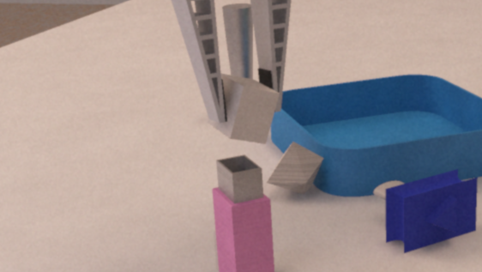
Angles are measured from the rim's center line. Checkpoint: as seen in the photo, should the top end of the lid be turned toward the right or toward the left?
left
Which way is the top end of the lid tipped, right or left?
It's tipped right.
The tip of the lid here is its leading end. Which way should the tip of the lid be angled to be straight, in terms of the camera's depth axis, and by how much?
Away from the camera, 6.1°
